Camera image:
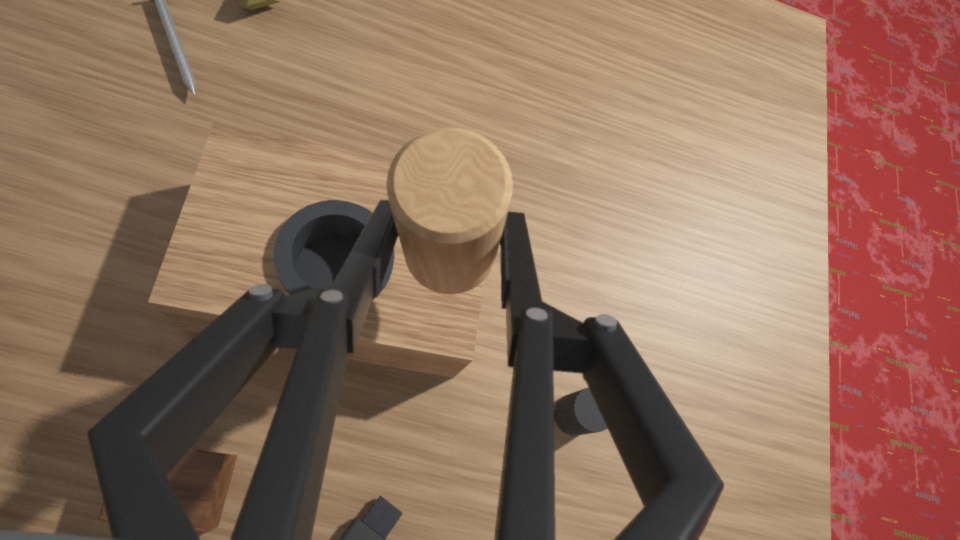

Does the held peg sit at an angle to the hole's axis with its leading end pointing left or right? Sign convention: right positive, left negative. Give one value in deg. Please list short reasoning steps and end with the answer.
Leading end at (450, 251)
50 mm back along its center line: (450, 192)
If it were straight, that would be at (480, 183)
The difference has a component of 29.1 px left
At about 3.79 px/mm, that's 29.1 / 3.79 = 7.7 mm
Its back end leans asin(7.7 / 50) = 9° that way, so its leading end points right
So: 9
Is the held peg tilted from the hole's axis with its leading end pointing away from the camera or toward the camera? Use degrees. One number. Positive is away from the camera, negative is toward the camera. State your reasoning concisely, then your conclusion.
If it were straight, the held peg would be seen about 23° from end-on
It's seen about 18° from end-on
Its back end leans 23 - 18 = 5° toward the camera, so its leading end points away from the camera
So: 5
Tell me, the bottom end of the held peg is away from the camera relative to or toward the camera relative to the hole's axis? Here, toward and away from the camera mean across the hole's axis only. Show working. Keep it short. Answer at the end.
Leading end at (450, 251), hole at (335, 252)
Gap along the axis ≈ 32.6 mm
Pushed straight in, it lands at (437, 280)
Its miss has a component of 10.3 px toward the camera
Scale that way ≈ 2.38 px/mm
Offset = 10.3 / 2.38 = 4.3 mm
So: toward
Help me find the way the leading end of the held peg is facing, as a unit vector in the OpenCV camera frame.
[-0.05, 0.27, 0.96]
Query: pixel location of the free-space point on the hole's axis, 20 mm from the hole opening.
(333, 233)
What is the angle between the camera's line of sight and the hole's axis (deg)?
21
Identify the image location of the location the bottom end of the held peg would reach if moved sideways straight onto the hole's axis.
(332, 218)
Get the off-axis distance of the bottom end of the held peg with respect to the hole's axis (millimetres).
41.2
